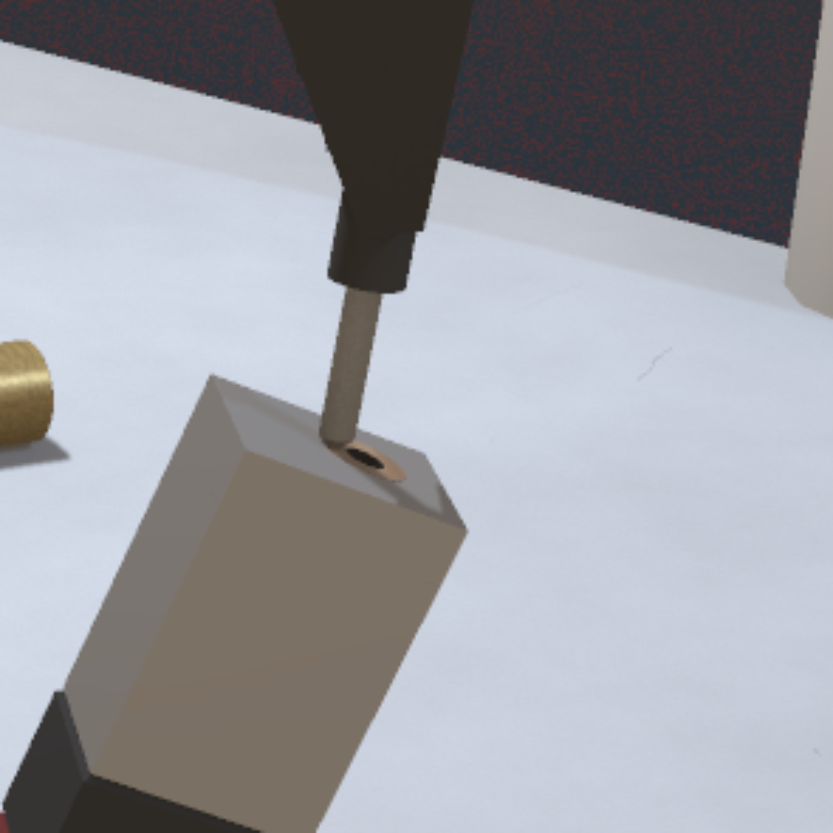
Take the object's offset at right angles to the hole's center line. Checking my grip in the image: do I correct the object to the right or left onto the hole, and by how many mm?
Right, 4 mm

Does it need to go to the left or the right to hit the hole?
right

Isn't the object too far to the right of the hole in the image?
No

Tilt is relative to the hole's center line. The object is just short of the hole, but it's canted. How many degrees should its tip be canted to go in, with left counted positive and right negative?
+15°
